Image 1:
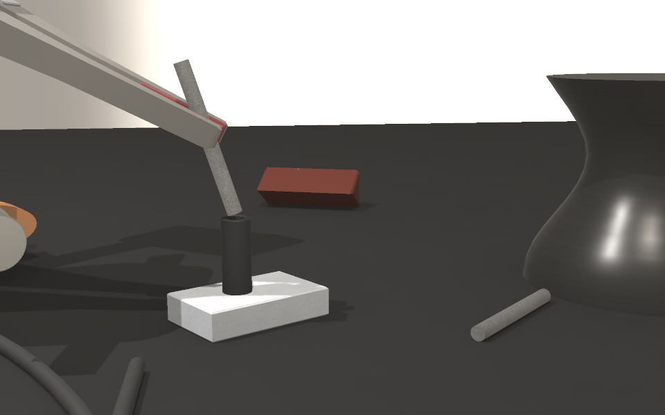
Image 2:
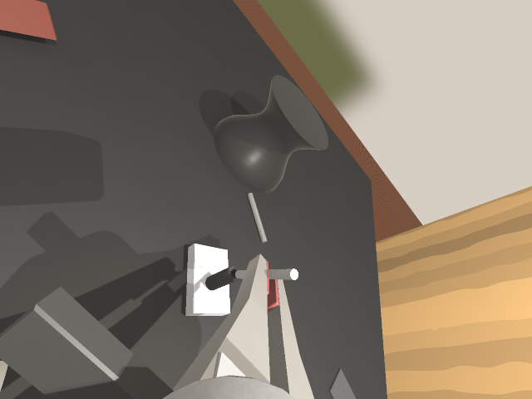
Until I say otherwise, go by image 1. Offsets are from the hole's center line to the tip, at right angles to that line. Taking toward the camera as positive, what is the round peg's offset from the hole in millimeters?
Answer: 2.2 mm

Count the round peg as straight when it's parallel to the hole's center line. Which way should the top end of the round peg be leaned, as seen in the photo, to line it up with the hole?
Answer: Right
